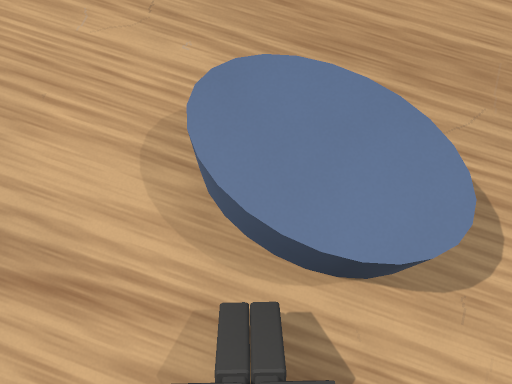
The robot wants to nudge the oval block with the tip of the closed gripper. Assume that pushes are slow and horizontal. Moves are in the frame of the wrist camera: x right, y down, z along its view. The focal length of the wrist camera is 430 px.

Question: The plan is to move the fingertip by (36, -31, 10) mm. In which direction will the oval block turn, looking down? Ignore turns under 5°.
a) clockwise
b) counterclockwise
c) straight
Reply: b
